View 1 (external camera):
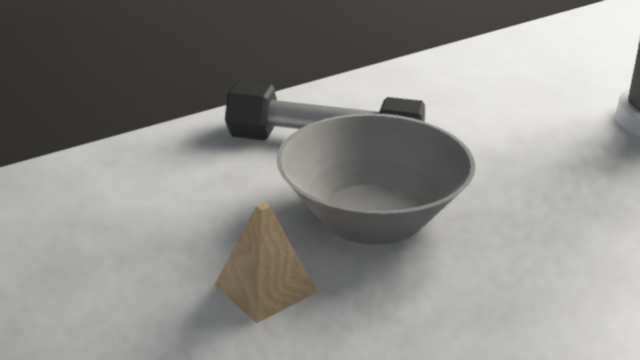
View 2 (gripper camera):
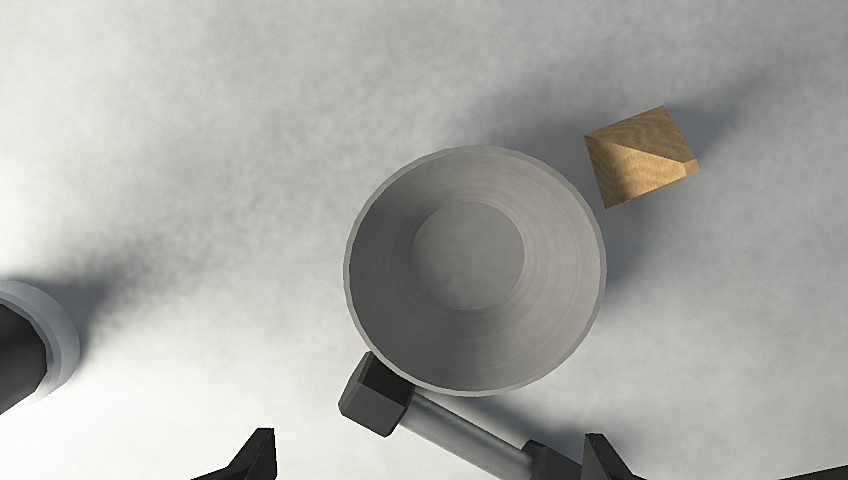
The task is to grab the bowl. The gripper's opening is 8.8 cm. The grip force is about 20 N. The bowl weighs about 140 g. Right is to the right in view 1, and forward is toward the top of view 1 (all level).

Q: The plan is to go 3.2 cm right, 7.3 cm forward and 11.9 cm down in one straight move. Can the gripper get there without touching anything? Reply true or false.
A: true
